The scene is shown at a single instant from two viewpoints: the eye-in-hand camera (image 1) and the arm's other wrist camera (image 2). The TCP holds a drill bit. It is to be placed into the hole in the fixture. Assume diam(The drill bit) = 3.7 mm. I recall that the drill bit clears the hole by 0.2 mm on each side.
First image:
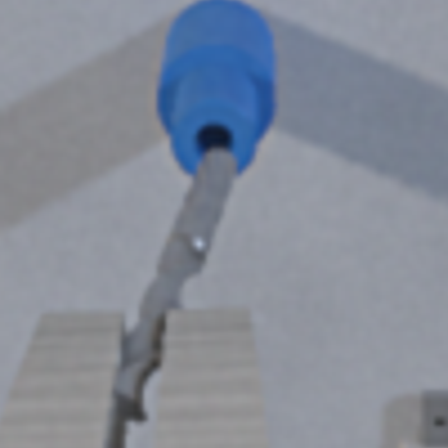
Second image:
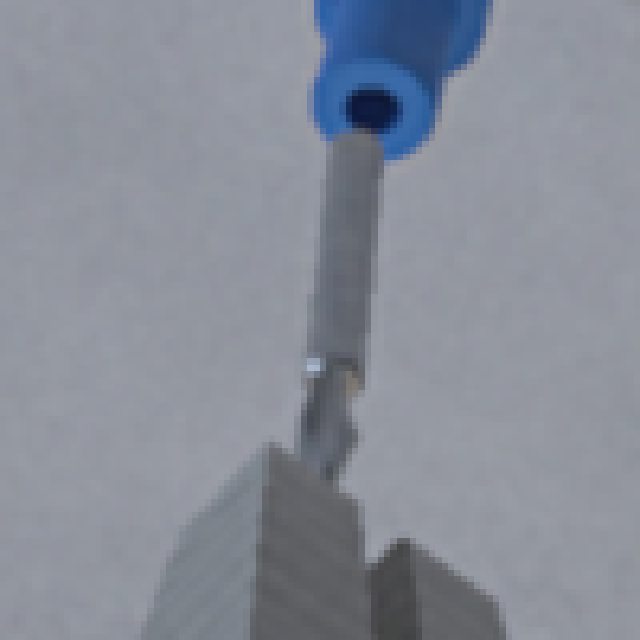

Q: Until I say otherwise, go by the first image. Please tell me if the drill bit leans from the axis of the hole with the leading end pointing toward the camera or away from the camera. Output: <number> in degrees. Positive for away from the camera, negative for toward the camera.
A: -1

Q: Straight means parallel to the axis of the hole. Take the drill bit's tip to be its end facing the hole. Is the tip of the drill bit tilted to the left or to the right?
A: The tip is tilted to the right.

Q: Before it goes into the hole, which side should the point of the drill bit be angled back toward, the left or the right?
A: It should be angled back toward the left.
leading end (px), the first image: (219, 166)
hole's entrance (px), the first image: (214, 142)
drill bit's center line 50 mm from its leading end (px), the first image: (129, 394)
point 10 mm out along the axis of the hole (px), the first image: (212, 175)
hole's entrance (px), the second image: (372, 111)
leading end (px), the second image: (356, 150)
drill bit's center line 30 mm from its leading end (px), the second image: (325, 462)
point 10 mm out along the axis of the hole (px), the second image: (350, 190)
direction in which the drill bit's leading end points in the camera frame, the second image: [0.01, -0.60, 0.80]
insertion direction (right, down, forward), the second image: [0.10, -0.53, 0.84]
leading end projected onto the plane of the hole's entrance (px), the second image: (370, 102)
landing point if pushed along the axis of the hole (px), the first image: (220, 146)
